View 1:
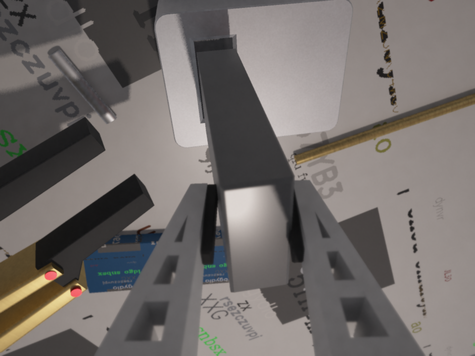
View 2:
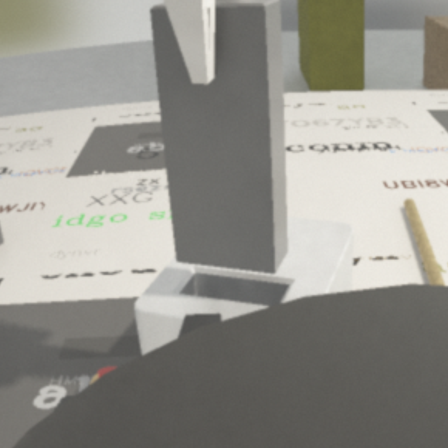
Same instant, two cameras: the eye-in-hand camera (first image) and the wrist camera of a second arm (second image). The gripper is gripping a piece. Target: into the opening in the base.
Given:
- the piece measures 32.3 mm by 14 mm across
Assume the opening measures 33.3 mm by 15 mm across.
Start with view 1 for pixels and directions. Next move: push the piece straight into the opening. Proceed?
Yes. It's lined up and straight, so slide it straight in.
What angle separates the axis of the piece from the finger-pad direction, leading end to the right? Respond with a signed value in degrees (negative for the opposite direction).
-9
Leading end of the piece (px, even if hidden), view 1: (219, 91)
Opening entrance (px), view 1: (217, 81)
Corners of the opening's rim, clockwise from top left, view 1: (193, 41), (232, 38), (237, 116), (203, 120)
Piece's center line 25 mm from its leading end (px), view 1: (227, 122)
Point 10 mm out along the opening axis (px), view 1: (219, 91)
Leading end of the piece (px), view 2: (232, 258)
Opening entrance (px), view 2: (233, 285)
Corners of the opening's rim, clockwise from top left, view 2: (194, 268), (290, 280), (277, 304), (177, 291)
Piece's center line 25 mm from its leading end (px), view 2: (227, 185)
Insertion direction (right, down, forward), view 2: [0.06, 0.85, 0.53]
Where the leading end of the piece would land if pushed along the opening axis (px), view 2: (234, 285)
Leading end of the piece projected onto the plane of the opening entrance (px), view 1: (217, 82)
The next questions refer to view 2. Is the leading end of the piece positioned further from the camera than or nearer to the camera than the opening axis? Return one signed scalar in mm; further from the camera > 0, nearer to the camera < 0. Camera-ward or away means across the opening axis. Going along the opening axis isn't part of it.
-0.1
